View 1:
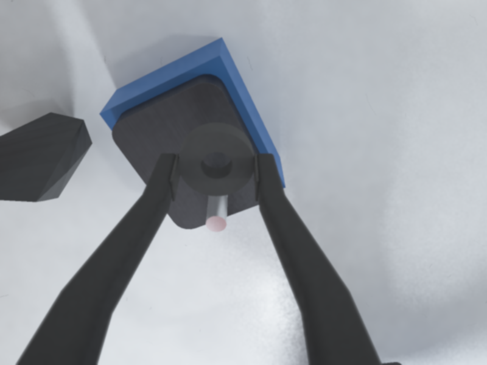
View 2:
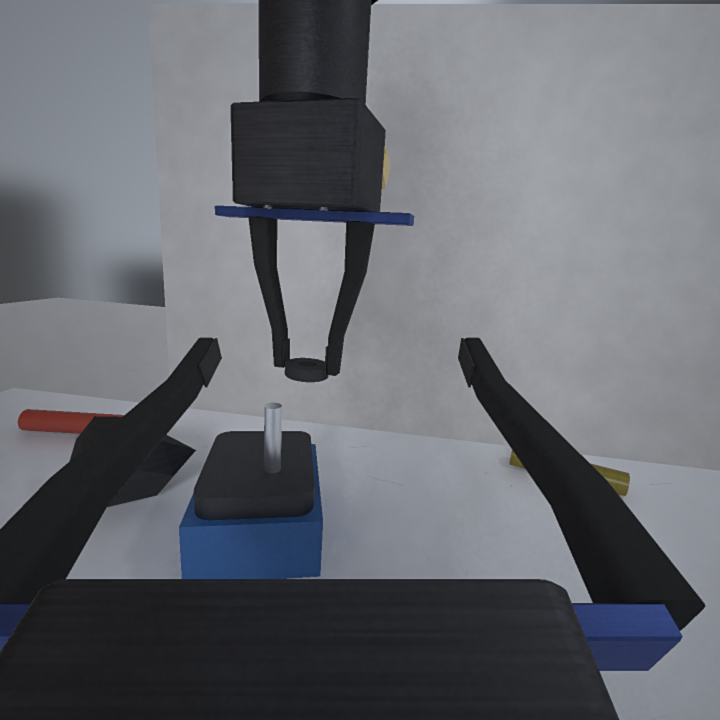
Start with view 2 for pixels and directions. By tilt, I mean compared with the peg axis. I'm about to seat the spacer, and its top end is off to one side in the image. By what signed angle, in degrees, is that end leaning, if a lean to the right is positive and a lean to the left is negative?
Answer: 2°
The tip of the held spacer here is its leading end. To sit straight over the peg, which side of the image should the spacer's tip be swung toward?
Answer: Right
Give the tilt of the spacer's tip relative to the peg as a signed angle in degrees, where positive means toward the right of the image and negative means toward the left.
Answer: -2°
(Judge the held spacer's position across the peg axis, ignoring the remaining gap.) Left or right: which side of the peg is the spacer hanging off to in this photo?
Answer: right
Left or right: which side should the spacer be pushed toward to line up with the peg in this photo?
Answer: left
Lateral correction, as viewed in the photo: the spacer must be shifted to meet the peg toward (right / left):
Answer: Left
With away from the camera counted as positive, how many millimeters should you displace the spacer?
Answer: -38.1 mm
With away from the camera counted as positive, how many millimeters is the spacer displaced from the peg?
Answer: 38.1 mm
